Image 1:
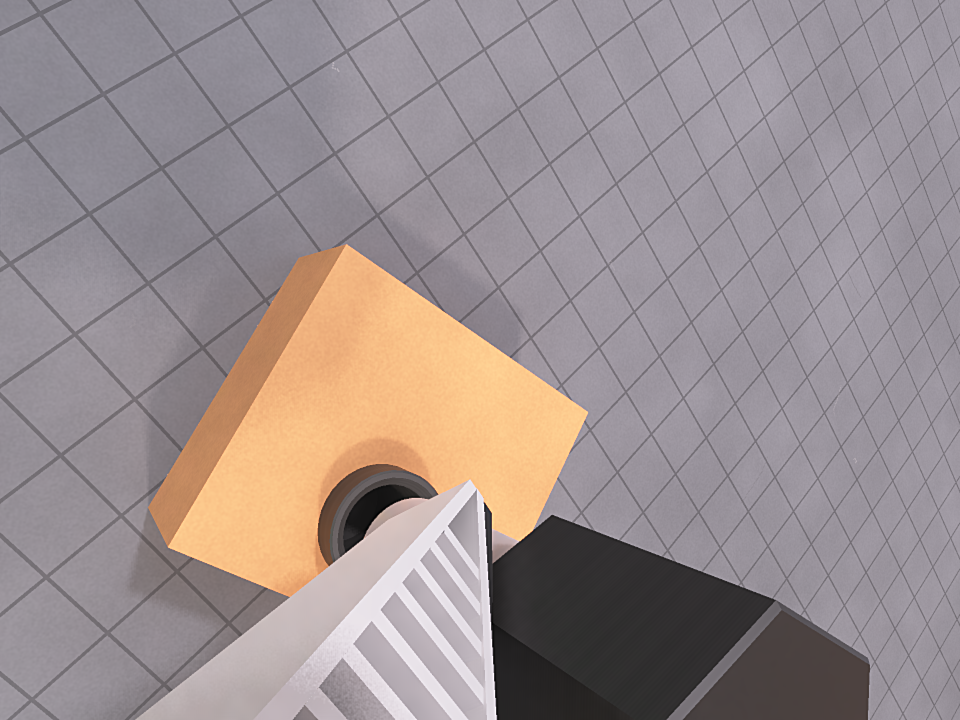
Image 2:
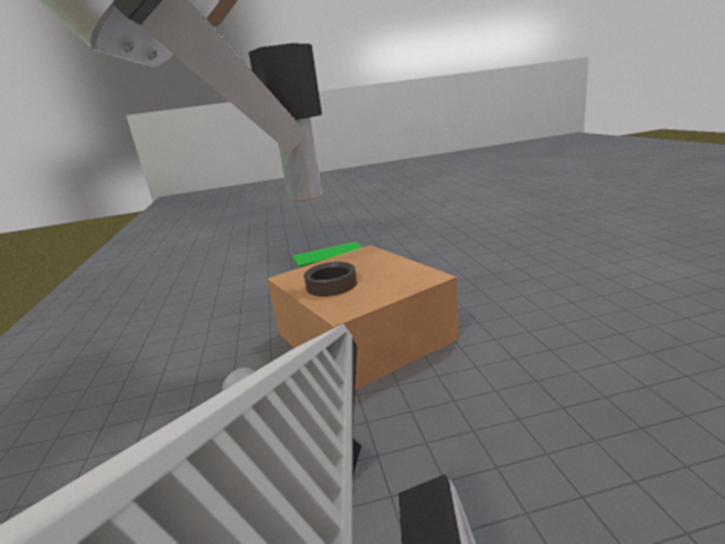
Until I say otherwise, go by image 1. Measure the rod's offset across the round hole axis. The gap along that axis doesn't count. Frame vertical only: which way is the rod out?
Toward the top
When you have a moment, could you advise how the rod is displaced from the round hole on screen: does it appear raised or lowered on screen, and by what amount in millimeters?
Raised, 7.6 mm
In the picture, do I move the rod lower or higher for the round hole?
Move it lower in the picture.
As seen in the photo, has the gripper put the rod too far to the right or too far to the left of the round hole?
It has put it too far to the left.
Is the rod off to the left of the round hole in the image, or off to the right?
It's off to the left.
